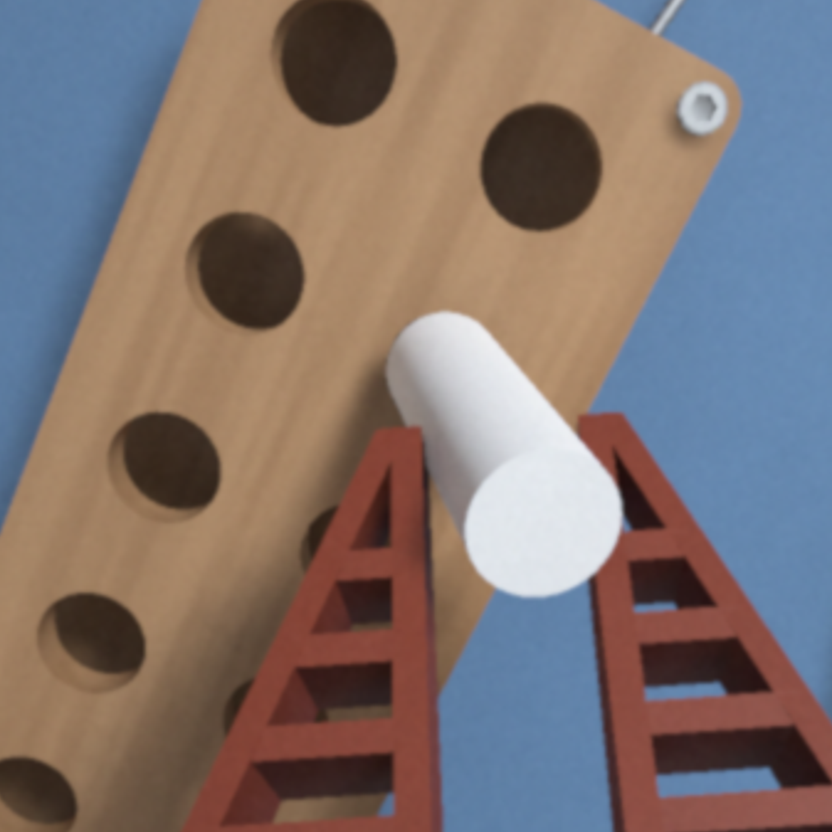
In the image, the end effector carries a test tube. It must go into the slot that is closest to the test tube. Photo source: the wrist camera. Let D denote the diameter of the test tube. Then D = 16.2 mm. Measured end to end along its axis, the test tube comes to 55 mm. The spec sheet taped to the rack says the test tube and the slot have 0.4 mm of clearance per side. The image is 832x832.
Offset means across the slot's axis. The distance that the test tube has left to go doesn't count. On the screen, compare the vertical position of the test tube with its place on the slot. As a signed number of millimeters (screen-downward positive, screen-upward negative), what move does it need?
+1 mm
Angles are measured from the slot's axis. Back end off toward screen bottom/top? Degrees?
Toward screen bottom, 9°
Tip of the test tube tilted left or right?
Left
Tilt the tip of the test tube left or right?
Right
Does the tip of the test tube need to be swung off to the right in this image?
Yes.
